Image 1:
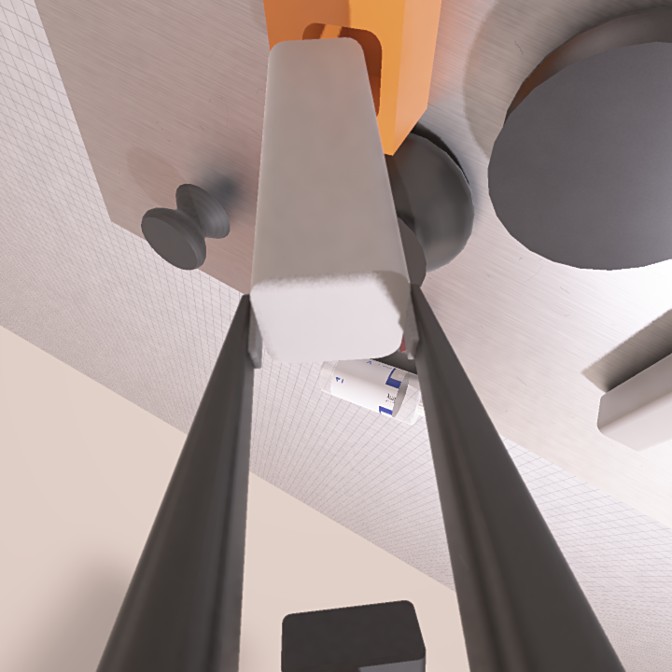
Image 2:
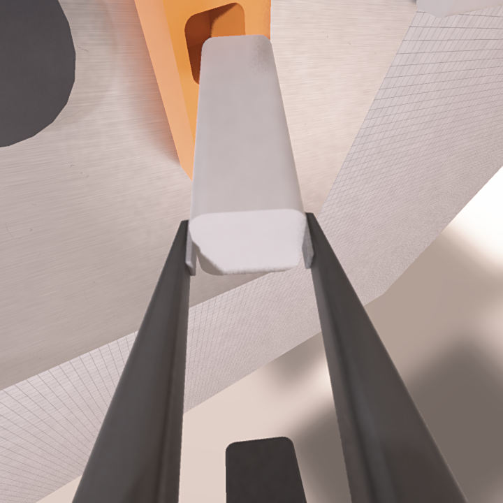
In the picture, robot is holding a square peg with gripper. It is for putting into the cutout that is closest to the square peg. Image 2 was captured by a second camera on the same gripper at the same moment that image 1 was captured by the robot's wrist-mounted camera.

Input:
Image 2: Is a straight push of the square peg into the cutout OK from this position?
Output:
Not yet. Swing the square peg's tail end 20° up in the image and 22° farther from the camera, pivoting on its tip. Shift the square peg 3.9 mm up in the image and 2.3 mm closer to the camera. Then guide it straight in.
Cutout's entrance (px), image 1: [341, 75]
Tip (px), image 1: [318, 90]
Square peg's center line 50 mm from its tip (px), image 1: [322, 156]
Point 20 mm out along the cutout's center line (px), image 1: [322, 93]
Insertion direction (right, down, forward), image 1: [0.44, -0.73, 0.52]
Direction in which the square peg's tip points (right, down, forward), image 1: [-0.05, -0.82, 0.57]
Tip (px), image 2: [238, 72]
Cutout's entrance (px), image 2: [217, 46]
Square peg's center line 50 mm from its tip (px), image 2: [241, 122]
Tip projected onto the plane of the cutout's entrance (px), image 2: [216, 54]
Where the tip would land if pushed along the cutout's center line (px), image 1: [343, 66]

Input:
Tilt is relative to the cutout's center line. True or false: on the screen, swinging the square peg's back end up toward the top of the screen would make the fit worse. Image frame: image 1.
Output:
False

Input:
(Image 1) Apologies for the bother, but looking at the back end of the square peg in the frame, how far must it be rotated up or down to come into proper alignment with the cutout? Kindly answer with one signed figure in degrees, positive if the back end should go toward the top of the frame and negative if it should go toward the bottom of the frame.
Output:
+21°
